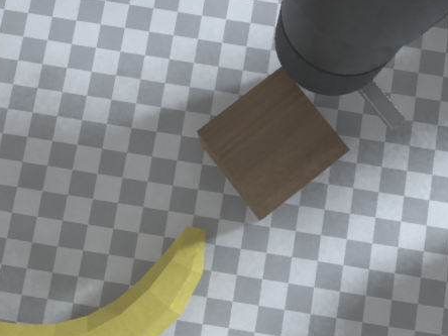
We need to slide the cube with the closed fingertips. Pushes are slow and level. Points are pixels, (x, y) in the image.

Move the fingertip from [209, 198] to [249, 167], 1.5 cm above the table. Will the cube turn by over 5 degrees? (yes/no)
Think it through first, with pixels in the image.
In the image, it goes mostly right.
The center of mass is at [270, 147].
The push's line passes through the center of mass.
Pushing right, through the center of mass, slides it with almost no turn.
Answer: no
